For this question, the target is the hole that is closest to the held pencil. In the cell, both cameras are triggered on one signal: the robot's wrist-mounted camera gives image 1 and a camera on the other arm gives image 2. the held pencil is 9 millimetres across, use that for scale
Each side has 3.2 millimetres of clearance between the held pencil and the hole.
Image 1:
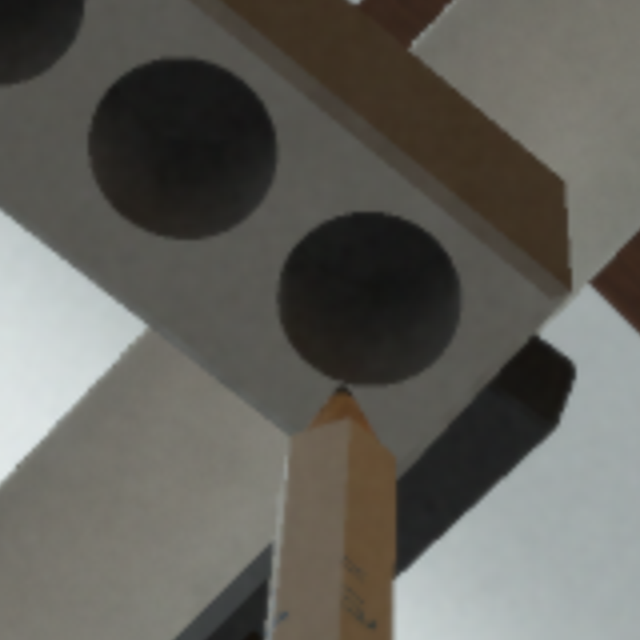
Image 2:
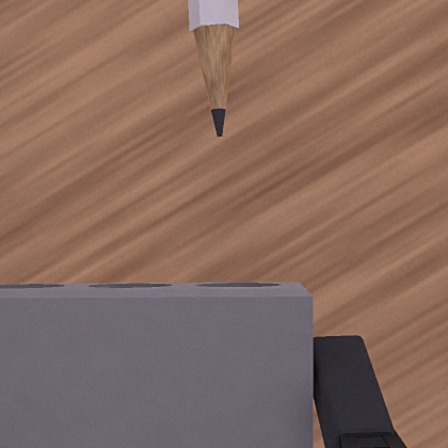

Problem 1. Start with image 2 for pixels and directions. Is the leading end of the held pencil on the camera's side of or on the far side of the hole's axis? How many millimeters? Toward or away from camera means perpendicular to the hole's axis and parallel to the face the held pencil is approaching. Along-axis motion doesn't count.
Far side, 1.7 mm
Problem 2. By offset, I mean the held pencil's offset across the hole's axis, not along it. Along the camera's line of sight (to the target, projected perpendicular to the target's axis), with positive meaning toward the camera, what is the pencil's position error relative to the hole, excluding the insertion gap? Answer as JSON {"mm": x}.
{"mm": -1.7}
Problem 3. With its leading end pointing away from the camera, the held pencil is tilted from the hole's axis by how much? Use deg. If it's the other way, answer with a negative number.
-3.9
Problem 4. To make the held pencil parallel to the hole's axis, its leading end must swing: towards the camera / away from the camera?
Away
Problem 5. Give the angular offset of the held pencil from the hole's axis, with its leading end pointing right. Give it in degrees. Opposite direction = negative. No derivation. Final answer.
2.5
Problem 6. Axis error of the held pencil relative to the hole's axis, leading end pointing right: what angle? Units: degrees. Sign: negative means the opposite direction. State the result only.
2.5
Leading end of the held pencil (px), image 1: (342, 390)
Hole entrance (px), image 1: (369, 300)
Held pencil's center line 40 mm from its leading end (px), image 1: (331, 578)
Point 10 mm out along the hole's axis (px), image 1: (366, 346)
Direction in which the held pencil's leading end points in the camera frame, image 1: [-0.02, -0.46, 0.89]
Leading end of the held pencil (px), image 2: (219, 136)
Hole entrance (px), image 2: (238, 284)
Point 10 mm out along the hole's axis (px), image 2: (238, 229)
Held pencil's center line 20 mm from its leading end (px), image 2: (214, 25)
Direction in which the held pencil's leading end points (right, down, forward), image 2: [0.05, 1.00, 0.01]
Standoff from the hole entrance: 26.9 mm
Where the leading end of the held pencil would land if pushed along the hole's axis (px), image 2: (220, 284)
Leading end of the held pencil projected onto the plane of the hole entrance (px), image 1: (351, 261)
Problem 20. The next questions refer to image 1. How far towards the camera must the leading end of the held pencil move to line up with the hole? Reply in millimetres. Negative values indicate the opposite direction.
-3.2
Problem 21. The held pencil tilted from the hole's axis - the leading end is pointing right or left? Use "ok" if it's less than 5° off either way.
ok
